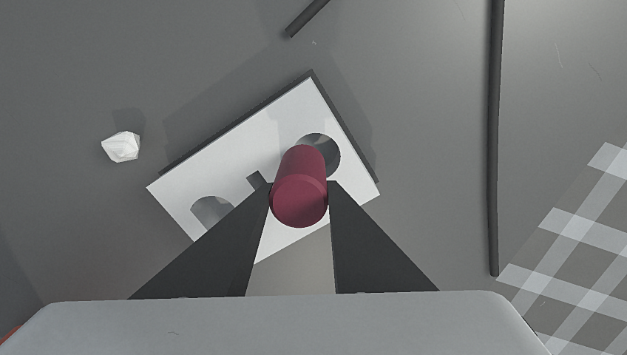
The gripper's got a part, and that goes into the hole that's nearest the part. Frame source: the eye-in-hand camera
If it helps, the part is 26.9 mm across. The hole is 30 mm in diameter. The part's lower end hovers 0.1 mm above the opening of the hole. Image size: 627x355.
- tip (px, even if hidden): [303, 164]
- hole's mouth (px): [315, 157]
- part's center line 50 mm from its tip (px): [298, 199]
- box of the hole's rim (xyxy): [291, 133, 340, 180]
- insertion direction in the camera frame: [0.01, -0.35, 0.94]
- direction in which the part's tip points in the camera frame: [0.01, -0.35, 0.94]
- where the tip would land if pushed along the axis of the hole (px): [303, 164]
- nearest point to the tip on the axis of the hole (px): [315, 157]
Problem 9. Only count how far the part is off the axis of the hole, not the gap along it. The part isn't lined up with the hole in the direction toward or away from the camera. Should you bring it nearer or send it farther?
Nearer
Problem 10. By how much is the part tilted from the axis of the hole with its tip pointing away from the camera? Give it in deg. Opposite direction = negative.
0
